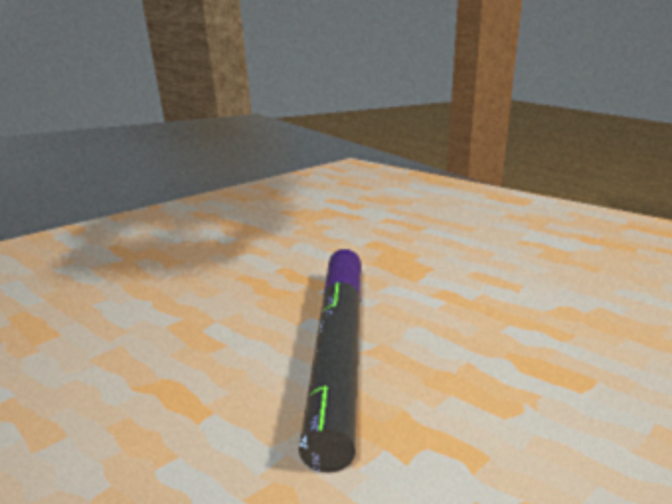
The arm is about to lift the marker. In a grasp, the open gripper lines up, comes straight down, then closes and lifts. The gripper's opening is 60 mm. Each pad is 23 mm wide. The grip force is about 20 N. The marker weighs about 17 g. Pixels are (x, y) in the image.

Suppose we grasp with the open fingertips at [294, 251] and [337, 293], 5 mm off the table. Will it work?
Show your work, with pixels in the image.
Way in: a finger hits the marker at [342, 271].
Answer: No
